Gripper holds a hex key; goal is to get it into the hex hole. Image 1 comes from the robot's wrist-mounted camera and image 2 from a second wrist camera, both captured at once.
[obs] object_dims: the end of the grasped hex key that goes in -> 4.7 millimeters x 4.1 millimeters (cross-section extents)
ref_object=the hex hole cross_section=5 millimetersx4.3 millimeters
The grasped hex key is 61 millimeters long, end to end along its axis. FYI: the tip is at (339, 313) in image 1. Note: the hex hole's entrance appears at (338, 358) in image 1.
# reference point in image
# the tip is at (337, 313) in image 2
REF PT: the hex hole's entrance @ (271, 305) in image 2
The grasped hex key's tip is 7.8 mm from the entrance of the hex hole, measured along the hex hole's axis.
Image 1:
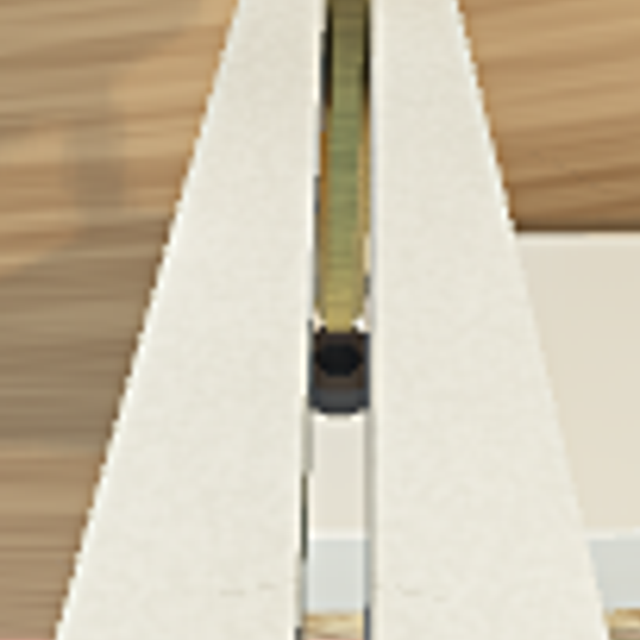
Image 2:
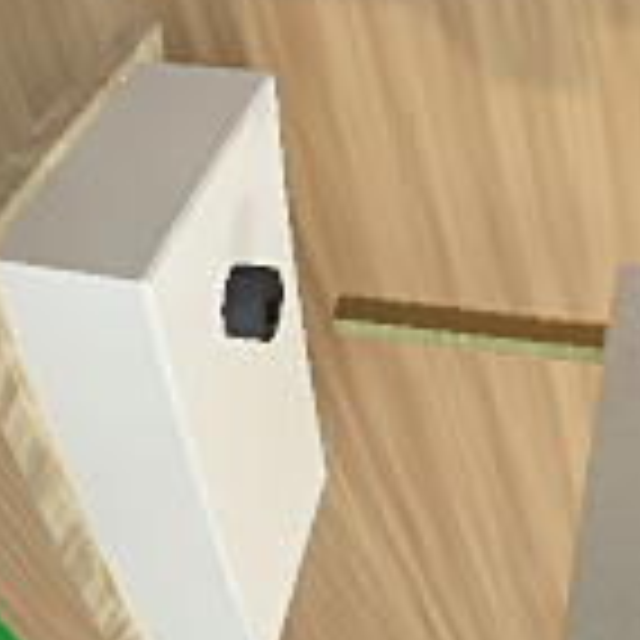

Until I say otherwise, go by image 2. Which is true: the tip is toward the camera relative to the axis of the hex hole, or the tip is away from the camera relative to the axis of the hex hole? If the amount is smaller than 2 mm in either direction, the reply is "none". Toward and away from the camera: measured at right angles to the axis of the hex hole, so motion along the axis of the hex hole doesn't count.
none
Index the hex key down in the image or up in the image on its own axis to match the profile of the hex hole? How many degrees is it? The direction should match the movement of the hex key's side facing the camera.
Can't tell exactly from this view: somewhere between 18° up and 17° down. I'd look again from closer, or from another side.
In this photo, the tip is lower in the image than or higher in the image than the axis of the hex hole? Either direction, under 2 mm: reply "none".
none
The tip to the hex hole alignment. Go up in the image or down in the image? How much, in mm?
0.0 mm
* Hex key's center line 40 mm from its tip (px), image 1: (348, 8)
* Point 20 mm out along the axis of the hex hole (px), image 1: (341, 234)
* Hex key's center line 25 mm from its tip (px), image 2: (560, 339)
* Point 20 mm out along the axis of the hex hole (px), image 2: (444, 326)
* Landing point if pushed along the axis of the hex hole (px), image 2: (271, 305)
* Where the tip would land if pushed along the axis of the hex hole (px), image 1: (338, 358)
